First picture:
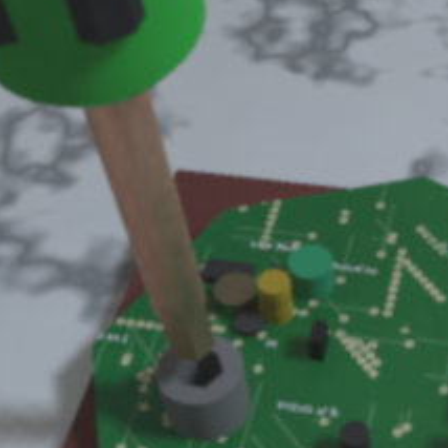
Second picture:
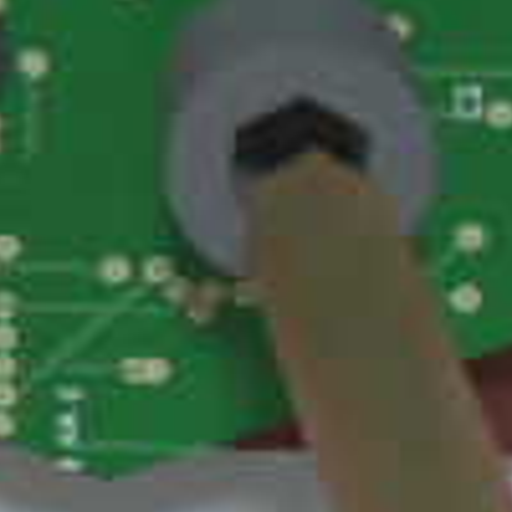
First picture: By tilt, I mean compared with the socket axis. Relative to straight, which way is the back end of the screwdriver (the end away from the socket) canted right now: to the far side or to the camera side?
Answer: Camera side

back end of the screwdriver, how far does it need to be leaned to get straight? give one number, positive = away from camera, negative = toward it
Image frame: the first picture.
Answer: +4°

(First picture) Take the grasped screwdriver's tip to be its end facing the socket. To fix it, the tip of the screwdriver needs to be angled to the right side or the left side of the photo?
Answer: It needs to be angled to the left side.

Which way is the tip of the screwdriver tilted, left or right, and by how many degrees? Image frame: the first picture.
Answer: Right, 2 degrees

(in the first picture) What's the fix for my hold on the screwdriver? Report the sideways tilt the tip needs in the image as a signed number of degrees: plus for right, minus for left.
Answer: -2°
